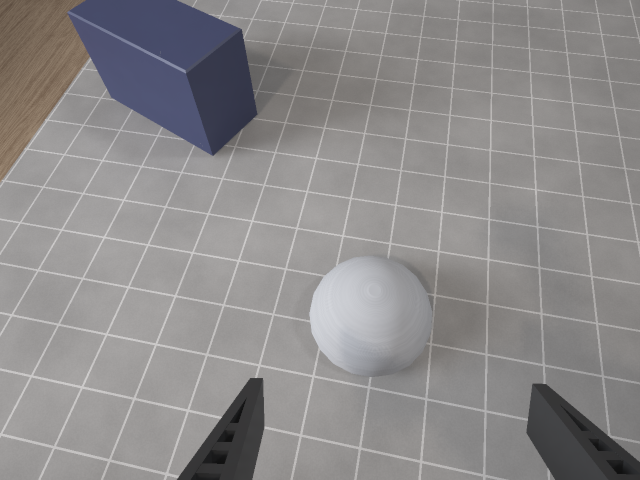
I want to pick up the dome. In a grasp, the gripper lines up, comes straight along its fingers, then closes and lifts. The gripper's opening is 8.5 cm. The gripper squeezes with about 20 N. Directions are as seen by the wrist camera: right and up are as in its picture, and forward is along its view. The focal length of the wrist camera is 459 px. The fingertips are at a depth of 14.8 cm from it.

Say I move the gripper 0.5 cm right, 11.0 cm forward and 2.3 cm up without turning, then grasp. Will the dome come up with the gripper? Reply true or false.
true

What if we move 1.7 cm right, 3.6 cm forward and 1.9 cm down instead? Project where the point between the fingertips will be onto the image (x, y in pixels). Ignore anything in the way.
(423, 419)

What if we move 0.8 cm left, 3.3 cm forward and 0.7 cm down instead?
(362, 392)

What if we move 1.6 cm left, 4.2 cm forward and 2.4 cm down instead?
(340, 427)

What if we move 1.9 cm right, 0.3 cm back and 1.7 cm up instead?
(456, 353)
